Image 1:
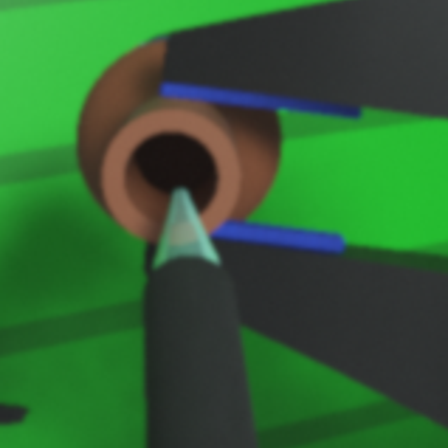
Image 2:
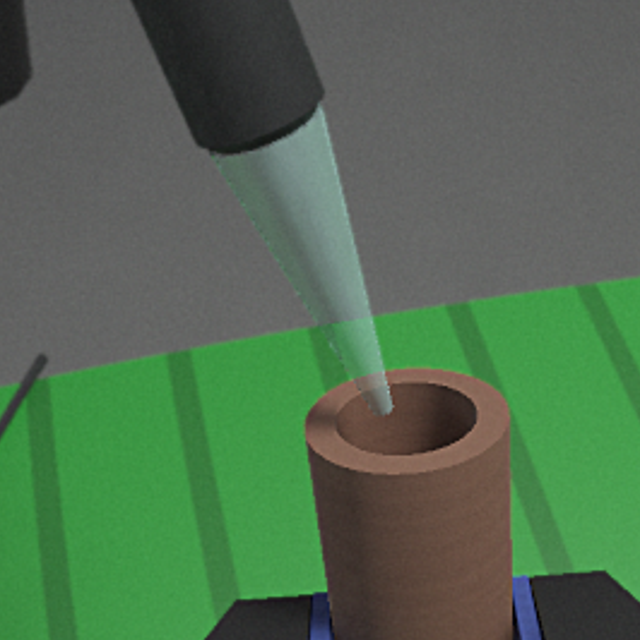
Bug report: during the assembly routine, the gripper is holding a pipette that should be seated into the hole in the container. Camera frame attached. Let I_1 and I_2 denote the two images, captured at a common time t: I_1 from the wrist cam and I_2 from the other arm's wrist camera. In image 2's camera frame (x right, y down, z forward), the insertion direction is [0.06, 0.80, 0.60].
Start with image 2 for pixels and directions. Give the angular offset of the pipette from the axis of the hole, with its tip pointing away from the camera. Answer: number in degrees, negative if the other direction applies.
5

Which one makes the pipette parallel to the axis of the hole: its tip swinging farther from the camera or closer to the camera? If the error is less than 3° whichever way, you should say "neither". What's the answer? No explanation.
closer

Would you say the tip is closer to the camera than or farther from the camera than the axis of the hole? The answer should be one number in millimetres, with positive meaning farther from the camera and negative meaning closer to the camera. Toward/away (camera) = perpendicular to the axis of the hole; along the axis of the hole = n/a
-1

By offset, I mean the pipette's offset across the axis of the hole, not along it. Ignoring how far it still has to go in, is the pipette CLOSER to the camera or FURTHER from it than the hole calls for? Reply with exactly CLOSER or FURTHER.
CLOSER

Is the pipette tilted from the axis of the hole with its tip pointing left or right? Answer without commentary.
right
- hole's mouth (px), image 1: [171, 177]
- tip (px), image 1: [180, 195]
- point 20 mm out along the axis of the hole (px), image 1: [165, 204]
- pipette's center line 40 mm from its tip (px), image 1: [195, 374]
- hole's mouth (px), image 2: [406, 416]
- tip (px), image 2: [382, 409]
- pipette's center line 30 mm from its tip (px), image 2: [231, 48]
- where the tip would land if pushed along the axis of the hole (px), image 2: [384, 426]
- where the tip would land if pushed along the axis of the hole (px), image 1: [180, 193]

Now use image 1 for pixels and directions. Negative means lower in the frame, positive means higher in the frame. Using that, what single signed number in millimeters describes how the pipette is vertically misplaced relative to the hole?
-2 mm

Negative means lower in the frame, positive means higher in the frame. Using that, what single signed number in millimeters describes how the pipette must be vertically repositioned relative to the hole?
+2 mm

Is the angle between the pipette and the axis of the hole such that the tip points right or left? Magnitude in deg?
left, 3°

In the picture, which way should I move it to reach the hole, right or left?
left

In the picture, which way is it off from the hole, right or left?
right
